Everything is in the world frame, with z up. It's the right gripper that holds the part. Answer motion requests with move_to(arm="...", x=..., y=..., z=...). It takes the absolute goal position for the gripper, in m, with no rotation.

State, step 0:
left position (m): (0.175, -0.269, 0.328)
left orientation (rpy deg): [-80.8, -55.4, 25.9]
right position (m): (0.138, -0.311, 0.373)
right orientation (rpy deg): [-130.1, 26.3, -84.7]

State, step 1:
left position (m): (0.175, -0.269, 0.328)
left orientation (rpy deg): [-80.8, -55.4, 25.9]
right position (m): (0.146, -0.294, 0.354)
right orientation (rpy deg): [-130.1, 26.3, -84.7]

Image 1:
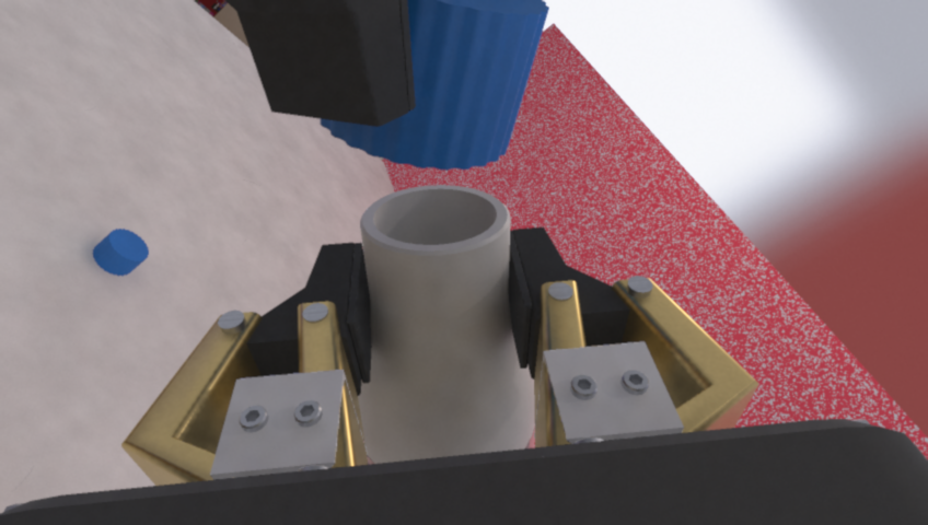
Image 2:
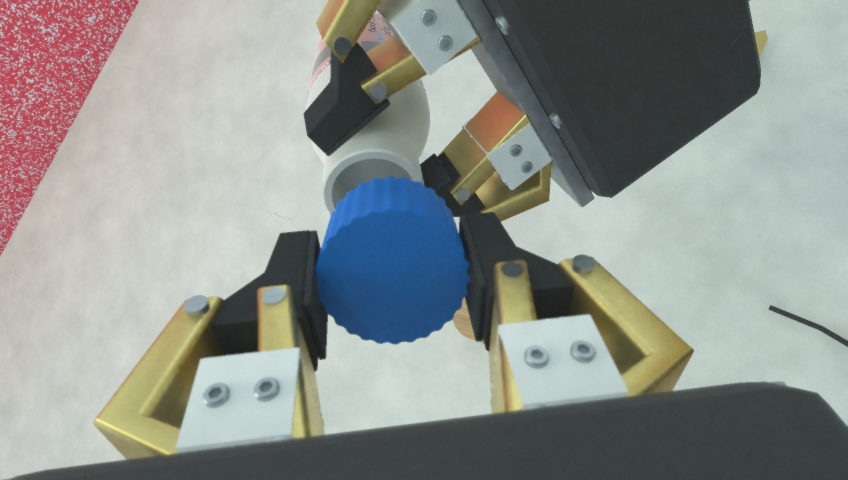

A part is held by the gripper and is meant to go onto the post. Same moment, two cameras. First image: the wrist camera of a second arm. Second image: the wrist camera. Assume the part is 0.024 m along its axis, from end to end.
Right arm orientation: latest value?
[-130.1, 26.3, -84.7]

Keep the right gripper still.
move_to(arm="right", x=0.146, y=-0.294, z=0.354)
